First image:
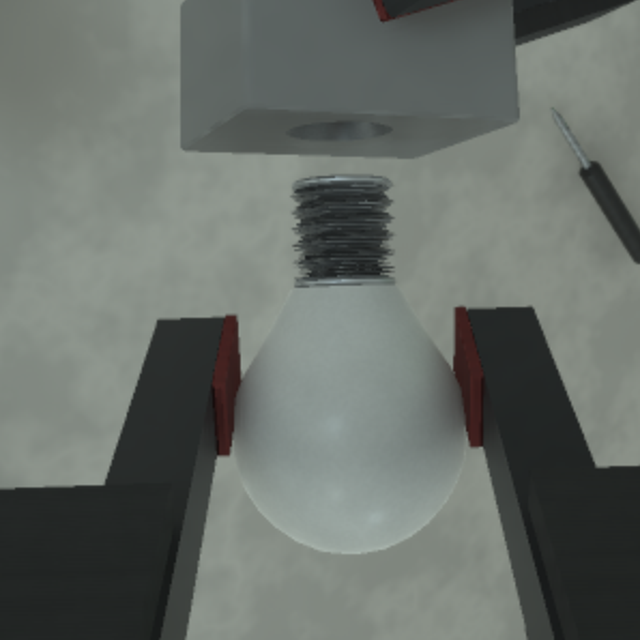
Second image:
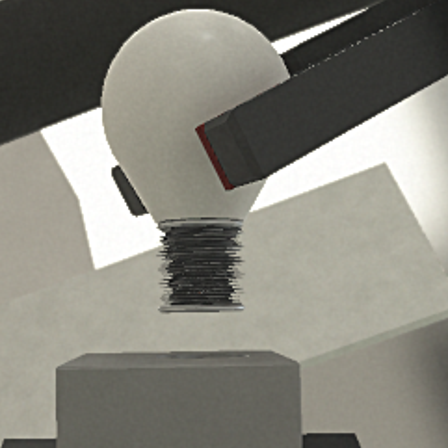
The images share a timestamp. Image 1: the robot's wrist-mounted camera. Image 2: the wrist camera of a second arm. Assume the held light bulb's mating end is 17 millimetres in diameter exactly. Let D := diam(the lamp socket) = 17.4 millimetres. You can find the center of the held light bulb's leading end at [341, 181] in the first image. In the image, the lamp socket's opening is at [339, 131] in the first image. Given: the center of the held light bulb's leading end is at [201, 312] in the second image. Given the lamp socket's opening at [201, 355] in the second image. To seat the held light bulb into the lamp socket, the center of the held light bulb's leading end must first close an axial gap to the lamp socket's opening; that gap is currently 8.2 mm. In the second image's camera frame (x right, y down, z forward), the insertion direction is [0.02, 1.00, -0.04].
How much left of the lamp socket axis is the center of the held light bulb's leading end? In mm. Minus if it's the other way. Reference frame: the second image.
0
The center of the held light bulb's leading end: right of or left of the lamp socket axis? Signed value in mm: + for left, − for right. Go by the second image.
0
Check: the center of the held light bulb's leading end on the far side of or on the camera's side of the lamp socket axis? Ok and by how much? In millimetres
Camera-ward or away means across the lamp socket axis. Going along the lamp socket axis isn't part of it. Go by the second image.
0 mm
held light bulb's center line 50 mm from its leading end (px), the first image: [352, 505]
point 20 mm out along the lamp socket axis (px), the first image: [342, 254]
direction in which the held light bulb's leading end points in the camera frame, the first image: [-0.03, -0.98, 0.19]
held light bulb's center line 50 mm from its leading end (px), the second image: [196, 49]
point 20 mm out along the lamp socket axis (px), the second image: [199, 249]
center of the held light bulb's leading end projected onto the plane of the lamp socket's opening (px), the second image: [202, 355]
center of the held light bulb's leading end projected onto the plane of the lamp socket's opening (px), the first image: [340, 131]
